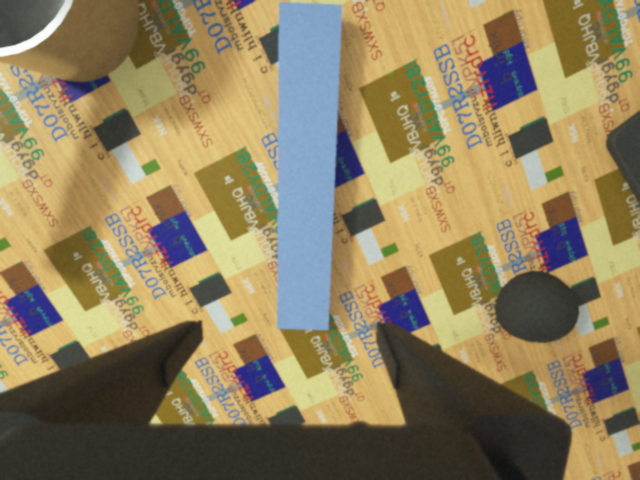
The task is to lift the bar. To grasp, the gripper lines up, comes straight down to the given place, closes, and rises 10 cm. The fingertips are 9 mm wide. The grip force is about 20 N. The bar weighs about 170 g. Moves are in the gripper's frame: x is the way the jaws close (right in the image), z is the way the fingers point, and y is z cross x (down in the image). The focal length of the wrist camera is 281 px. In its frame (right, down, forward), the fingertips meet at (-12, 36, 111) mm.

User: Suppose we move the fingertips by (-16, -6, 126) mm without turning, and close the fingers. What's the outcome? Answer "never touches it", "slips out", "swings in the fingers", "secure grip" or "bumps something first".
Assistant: bumps something first

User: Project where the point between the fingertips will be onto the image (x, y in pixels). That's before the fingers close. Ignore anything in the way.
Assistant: (285, 247)

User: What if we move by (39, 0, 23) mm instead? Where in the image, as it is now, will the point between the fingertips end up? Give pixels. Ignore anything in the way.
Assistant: (375, 306)

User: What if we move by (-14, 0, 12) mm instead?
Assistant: (260, 316)
